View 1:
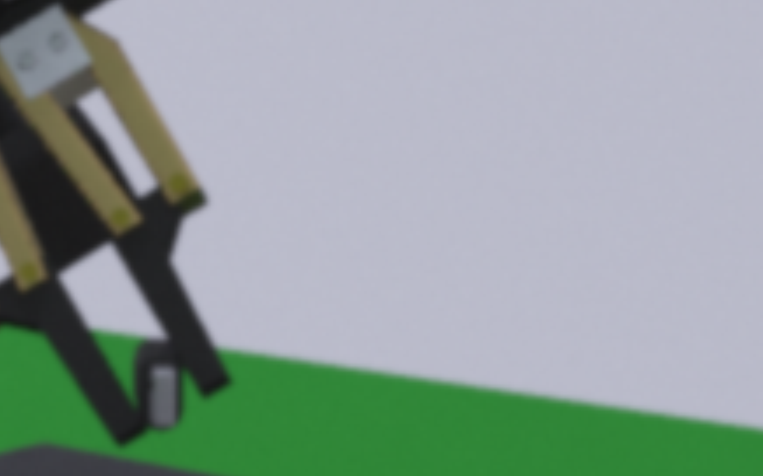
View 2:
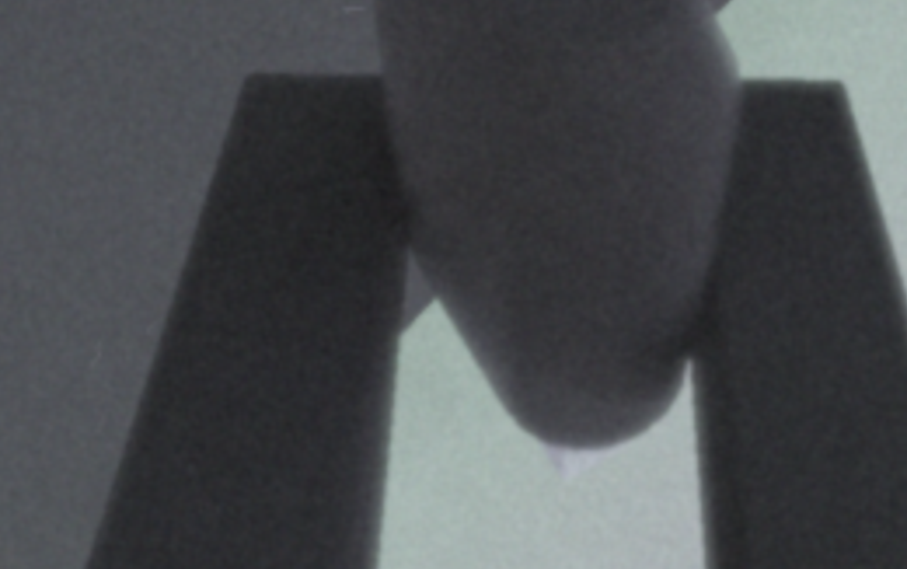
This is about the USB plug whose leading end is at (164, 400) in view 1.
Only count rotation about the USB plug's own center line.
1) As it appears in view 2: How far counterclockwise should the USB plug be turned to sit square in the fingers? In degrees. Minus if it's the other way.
-31

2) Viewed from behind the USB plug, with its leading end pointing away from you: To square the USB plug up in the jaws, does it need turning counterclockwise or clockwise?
Clockwise

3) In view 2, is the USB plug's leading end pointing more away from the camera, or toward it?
Away
